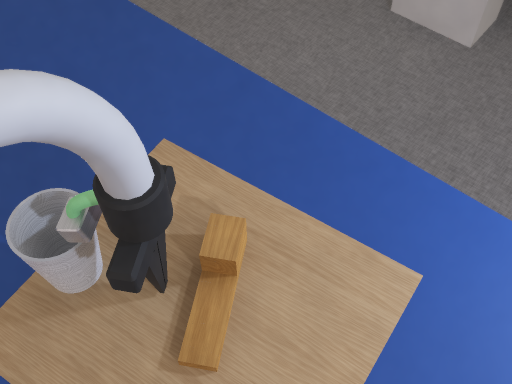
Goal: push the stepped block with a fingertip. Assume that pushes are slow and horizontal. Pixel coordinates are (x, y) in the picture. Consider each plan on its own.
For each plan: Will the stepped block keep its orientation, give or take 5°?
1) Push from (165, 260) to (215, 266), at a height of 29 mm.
Yes.
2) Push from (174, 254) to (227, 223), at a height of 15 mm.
No.
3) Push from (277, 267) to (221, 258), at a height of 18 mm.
No.
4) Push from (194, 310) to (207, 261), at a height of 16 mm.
No.
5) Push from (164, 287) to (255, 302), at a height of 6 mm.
No.
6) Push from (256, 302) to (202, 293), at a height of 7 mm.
No.
